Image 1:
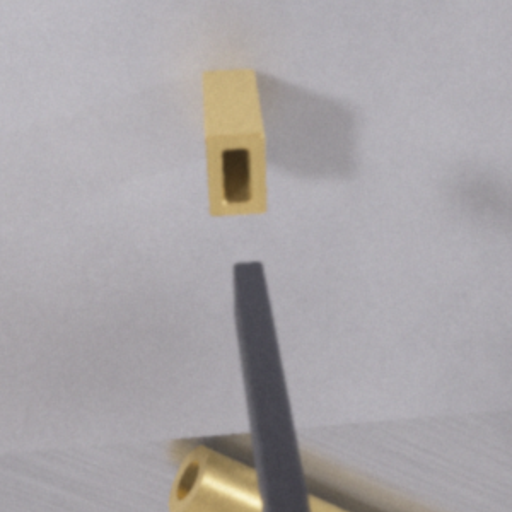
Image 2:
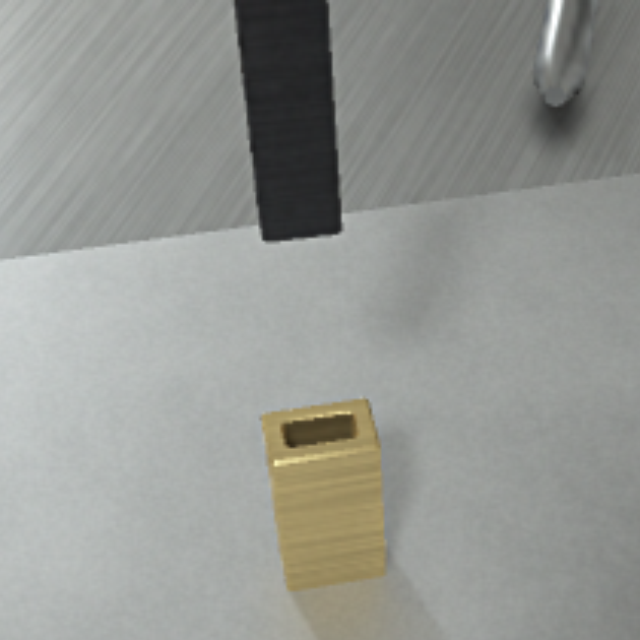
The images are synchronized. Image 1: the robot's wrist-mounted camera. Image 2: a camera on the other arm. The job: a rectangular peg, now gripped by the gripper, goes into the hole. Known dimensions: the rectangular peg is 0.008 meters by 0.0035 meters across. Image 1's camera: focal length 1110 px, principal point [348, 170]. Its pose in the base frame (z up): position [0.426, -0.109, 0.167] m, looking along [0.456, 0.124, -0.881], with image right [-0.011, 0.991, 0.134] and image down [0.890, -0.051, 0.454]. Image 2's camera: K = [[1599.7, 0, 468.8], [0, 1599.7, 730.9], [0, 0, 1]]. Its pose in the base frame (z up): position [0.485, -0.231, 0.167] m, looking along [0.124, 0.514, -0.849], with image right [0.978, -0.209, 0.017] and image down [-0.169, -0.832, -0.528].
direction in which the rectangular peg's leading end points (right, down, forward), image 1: [-0.17, -0.46, 0.87]
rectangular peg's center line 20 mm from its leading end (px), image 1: [266, 399]
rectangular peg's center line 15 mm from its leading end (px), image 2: [288, 94]
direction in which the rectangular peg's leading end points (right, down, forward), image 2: [-0.01, 0.56, 0.83]
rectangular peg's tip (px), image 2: [300, 229]
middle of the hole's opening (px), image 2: [320, 429]
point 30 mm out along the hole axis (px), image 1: [248, 297]
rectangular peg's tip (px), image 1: [248, 289]
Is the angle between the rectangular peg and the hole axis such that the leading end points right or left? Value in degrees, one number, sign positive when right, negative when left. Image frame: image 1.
-2
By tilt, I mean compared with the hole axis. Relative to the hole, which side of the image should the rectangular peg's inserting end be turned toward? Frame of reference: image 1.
Right
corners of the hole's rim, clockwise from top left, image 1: [221, 150], [250, 148], [252, 202], [224, 204]
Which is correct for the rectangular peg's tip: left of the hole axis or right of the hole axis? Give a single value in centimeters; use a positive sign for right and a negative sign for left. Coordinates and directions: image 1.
0.00
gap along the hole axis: 2.86 cm
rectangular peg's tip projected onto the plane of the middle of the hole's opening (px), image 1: [237, 176]
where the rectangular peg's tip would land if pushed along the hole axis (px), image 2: [319, 429]
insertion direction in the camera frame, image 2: [-0.02, 0.53, 0.85]
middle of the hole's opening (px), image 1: [236, 176]
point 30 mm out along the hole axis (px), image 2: [301, 218]
